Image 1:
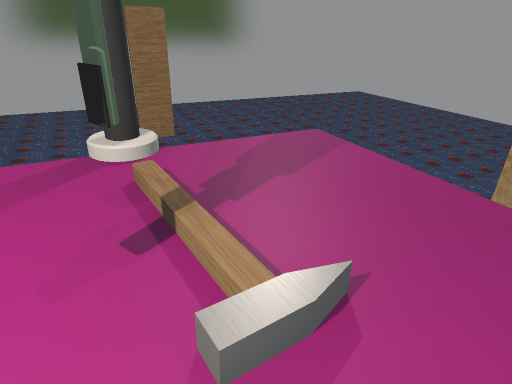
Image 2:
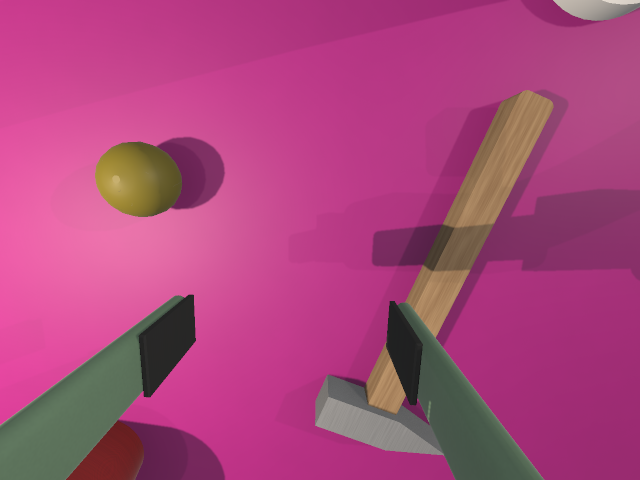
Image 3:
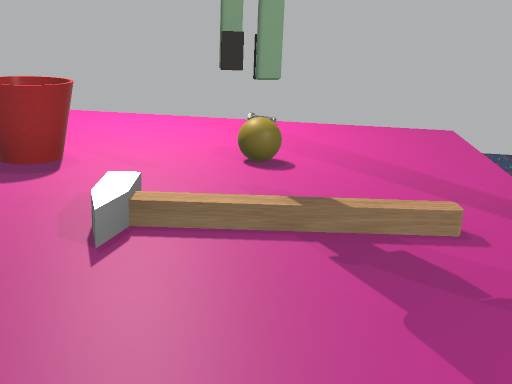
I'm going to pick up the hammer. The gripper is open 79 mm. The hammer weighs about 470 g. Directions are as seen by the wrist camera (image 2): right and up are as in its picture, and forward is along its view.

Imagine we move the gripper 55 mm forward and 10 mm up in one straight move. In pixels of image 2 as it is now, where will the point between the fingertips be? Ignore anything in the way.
(300, 278)

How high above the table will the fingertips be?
43 mm

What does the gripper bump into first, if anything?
Nothing

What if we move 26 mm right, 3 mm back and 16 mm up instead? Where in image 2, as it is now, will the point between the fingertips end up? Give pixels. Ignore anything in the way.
(354, 284)

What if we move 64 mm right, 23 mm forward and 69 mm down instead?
(427, 447)

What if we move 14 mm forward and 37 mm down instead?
(294, 391)

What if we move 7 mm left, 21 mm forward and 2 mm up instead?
(282, 304)

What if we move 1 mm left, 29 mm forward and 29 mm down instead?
(294, 362)

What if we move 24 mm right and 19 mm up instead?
(349, 273)

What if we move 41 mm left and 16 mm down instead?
(192, 360)

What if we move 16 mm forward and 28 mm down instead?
(294, 370)
